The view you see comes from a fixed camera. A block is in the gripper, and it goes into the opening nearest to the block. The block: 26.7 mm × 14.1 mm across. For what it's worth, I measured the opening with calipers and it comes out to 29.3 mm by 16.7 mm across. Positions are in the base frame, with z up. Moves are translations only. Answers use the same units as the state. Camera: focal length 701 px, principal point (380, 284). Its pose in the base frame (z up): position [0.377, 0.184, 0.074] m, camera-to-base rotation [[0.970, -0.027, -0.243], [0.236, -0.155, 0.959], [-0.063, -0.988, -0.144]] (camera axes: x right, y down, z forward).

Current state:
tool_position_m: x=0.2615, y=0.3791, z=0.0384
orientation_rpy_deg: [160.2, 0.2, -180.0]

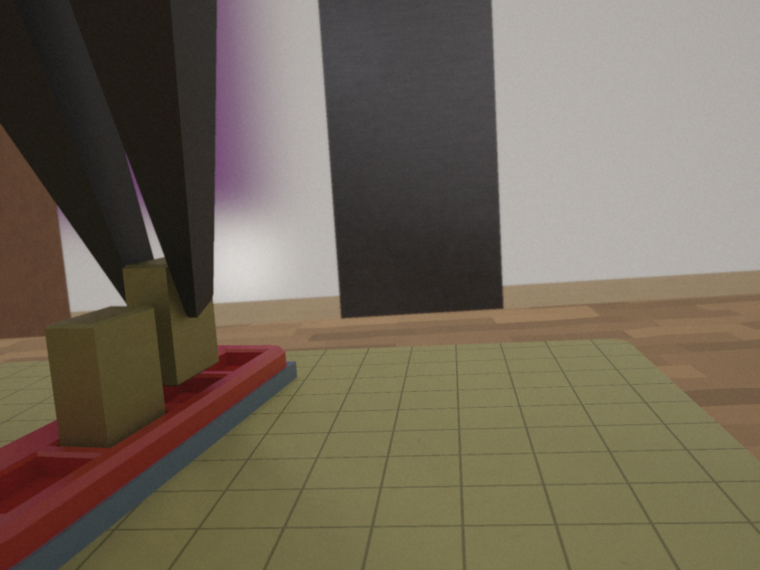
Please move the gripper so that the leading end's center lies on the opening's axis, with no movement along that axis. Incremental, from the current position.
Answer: x=-0.0001, y=-0.0001, z=0.0000
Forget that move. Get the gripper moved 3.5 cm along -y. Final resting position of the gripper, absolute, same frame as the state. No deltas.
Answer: x=0.2615, y=0.3441, z=0.0384
